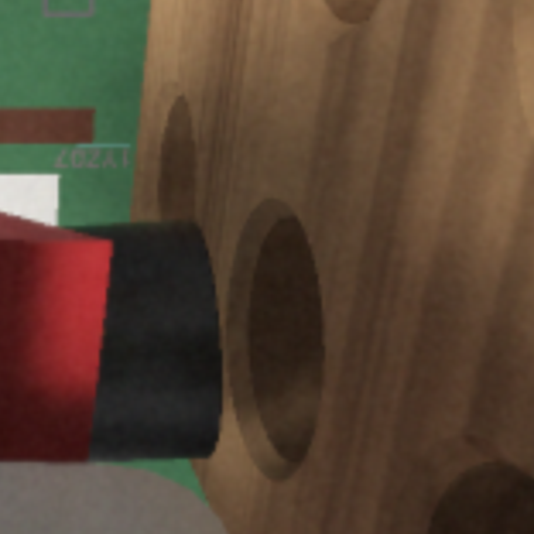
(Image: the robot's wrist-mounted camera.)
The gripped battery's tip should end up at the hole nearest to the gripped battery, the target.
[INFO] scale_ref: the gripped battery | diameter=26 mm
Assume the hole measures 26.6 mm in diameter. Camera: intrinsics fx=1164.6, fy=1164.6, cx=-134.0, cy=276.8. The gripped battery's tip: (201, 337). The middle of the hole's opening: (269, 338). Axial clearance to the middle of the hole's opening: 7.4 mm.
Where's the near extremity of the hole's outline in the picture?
(316, 338)

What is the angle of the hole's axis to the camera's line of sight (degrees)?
71.1

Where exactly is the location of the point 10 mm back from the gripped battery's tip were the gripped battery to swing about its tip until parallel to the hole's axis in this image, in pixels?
(108, 337)

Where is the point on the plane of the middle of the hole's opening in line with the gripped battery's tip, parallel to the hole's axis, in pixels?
(269, 337)

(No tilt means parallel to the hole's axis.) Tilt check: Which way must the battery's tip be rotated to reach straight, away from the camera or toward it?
The tip must be rotated 6.6° away from the camera.

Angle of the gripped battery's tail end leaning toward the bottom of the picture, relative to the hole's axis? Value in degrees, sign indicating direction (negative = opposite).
+3.1

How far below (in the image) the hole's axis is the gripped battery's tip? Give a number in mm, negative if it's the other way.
0
